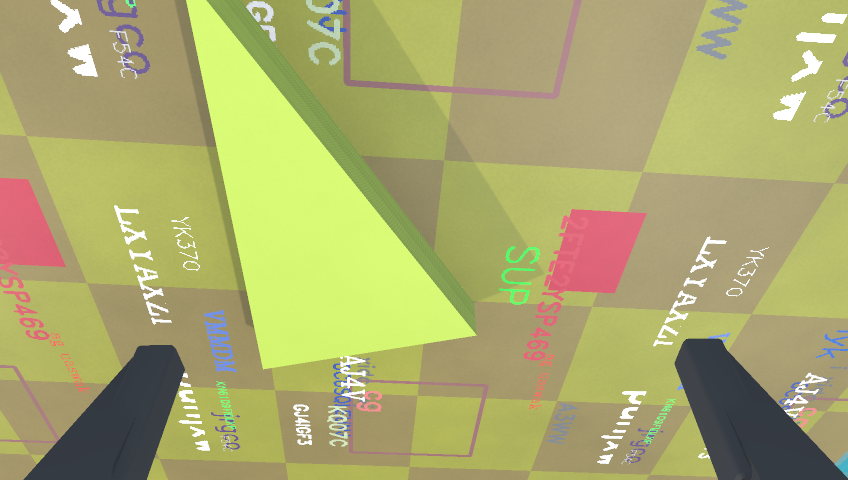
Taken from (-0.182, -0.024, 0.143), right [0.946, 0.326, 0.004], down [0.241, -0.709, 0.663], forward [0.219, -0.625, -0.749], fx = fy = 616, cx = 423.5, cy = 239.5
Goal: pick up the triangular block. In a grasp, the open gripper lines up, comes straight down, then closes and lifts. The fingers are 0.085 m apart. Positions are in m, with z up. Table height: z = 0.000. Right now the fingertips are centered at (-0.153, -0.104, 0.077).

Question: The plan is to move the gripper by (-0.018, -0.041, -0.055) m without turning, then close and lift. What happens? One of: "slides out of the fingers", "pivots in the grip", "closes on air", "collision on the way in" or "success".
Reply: closes on air
